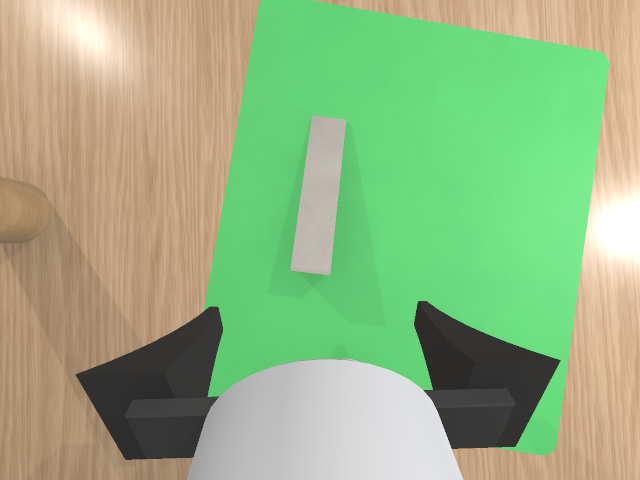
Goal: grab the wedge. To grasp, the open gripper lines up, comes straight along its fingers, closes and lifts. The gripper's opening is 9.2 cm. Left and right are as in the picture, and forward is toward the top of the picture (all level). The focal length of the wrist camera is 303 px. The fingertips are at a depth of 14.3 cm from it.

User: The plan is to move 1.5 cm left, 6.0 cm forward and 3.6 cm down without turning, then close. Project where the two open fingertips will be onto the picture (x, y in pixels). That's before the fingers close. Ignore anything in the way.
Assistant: [215, 202] and [370, 199]

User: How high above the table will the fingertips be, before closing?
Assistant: 1.8 cm

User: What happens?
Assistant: It's held firmly, and lifts cleanly.

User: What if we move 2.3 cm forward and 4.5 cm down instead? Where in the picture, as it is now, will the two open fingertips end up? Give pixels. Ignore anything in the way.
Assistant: [243, 263] and [391, 259]

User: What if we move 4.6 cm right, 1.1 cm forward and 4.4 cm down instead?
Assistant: [317, 283] and [465, 279]

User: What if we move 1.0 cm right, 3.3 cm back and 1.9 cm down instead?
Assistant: [250, 372] and [423, 367]

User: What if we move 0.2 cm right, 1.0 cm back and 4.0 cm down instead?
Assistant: [244, 319] and [397, 315]

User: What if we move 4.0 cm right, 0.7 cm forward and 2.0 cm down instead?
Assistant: [308, 295] and [477, 291]

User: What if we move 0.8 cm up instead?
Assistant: [214, 322] and [422, 316]

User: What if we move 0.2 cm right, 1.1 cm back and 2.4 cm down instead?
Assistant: [238, 327] and [405, 323]
